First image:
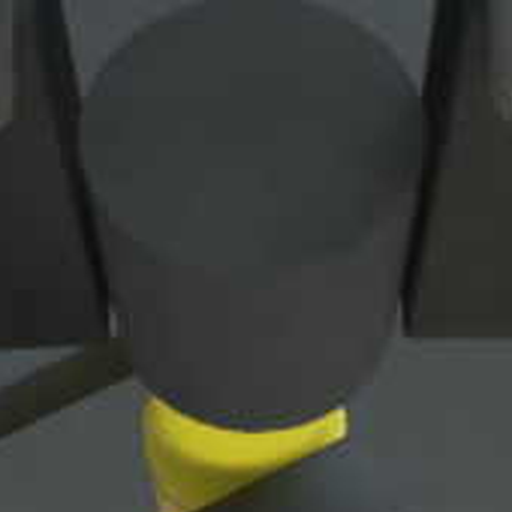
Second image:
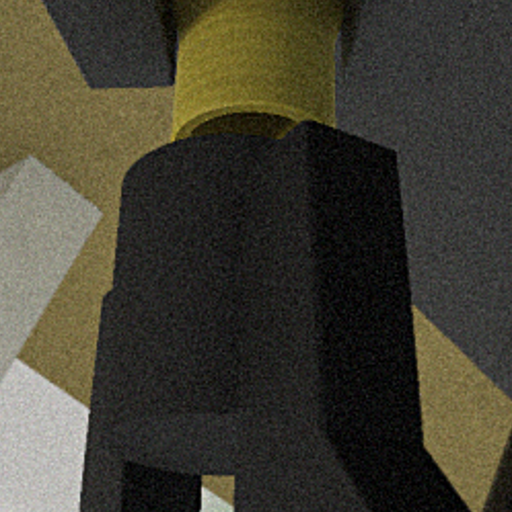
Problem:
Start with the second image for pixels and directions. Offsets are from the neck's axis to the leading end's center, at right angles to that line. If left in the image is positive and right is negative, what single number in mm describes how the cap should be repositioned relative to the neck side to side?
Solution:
-2 mm
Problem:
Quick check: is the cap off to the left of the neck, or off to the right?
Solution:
It's off to the left.
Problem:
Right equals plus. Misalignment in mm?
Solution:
-2 mm
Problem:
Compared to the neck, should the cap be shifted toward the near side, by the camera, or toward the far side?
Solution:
Toward the near side, 1 mm.
